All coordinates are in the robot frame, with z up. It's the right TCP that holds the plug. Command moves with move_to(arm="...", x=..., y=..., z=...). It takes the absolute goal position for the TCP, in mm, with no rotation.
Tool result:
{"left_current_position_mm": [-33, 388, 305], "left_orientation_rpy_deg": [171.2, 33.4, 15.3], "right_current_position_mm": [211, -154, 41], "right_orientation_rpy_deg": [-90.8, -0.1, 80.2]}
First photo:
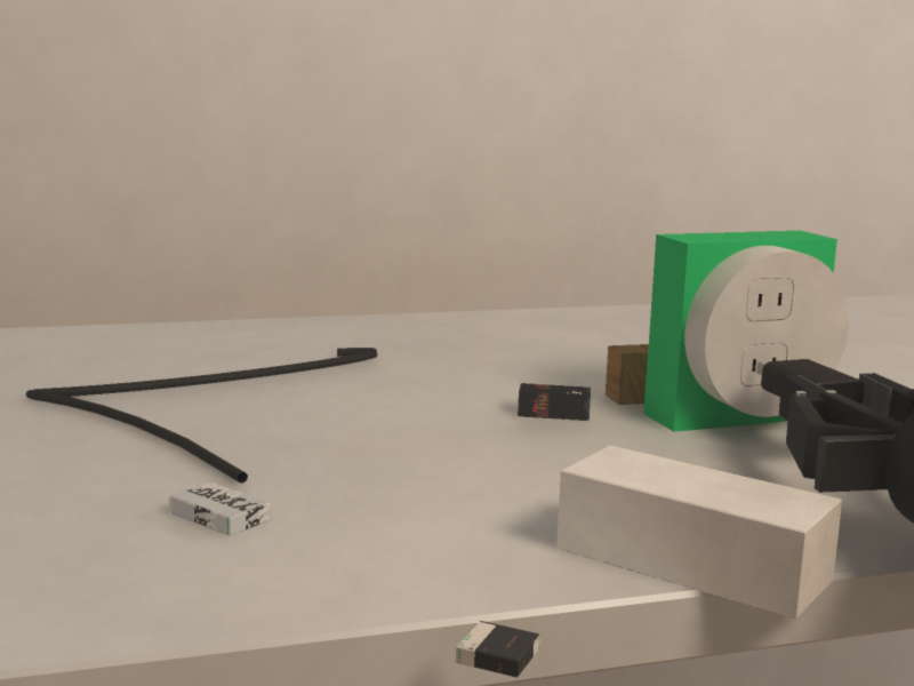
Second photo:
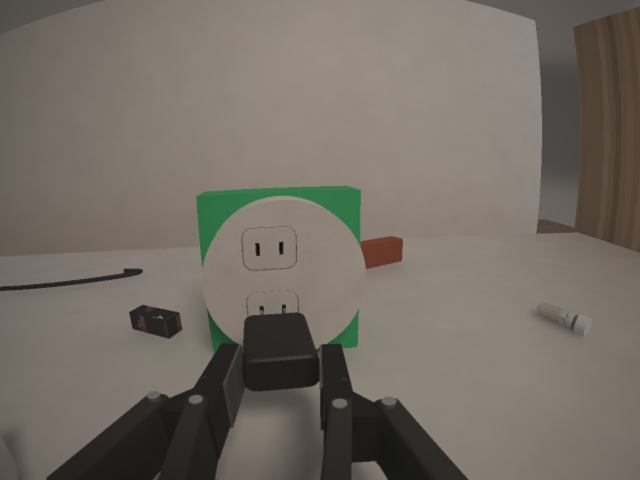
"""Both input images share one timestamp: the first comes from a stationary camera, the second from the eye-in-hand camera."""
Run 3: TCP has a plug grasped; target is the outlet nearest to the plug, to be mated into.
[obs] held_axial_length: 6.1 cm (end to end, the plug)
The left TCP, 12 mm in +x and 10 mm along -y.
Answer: move_to(arm="left", x=-21, y=378, z=305)
